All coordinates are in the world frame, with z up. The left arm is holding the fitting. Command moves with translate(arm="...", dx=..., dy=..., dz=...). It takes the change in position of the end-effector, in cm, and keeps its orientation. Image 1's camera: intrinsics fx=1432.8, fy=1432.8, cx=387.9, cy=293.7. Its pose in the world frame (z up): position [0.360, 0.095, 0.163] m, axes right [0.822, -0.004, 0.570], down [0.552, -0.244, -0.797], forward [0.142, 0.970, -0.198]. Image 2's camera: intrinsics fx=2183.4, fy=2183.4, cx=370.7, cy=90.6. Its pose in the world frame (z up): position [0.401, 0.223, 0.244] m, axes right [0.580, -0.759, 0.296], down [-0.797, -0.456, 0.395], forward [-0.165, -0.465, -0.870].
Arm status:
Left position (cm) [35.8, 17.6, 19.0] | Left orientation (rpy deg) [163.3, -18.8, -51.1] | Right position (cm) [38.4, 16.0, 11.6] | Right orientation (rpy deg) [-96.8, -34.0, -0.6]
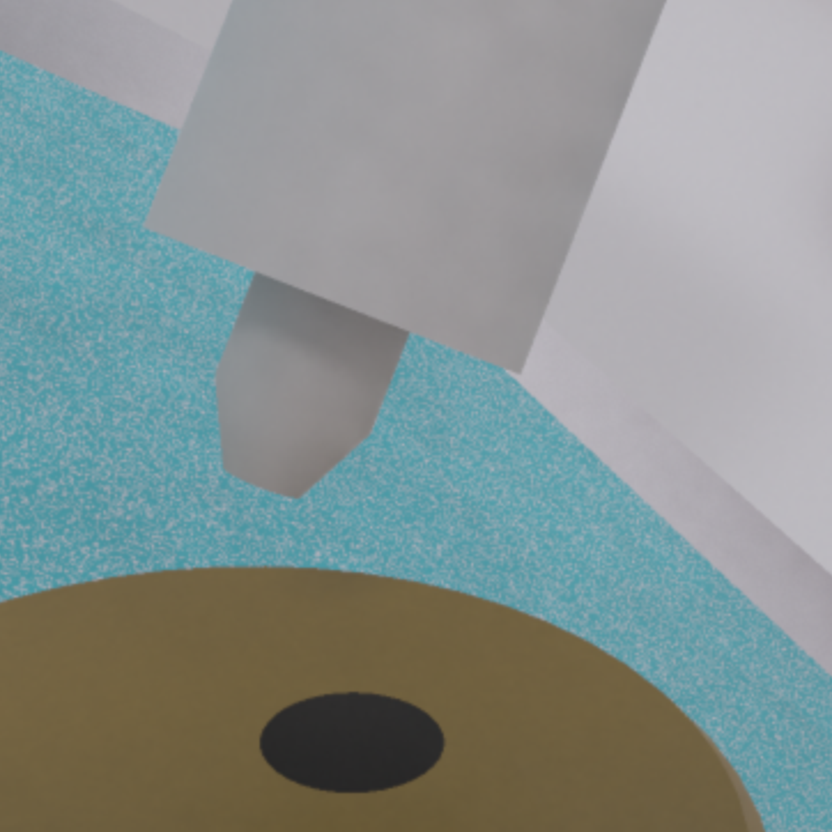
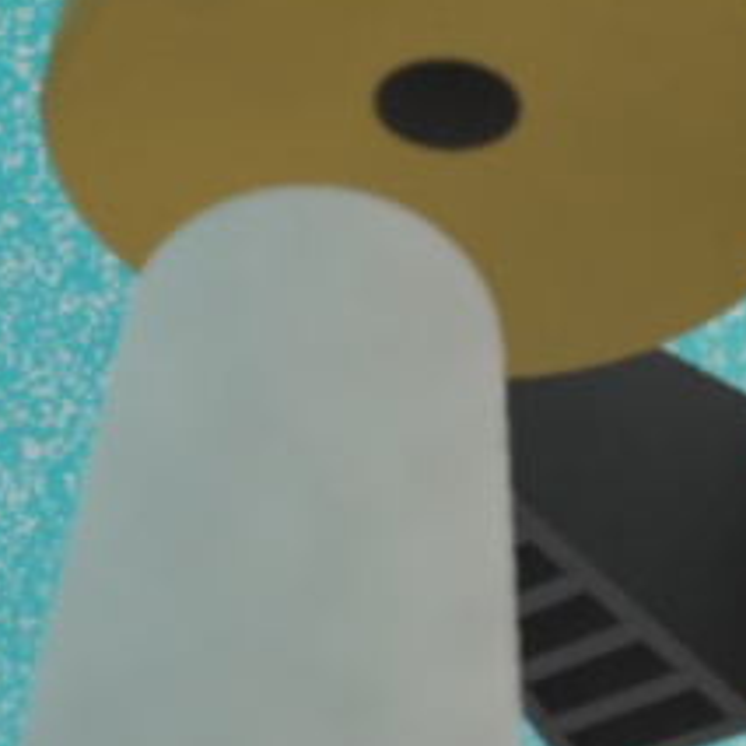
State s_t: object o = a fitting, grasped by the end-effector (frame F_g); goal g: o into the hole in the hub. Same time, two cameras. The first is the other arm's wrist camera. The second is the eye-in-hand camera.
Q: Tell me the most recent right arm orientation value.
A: [-96.8, -34.0, -0.6]
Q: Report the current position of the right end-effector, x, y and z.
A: [38.4, 16.0, 11.6]
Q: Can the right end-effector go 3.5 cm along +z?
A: translate(arm="right", dx=0.0, dy=0.0, dz=3.5)
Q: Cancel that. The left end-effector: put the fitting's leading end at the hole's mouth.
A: translate(arm="left", dx=1.0, dy=-0.5, dz=-0.7)
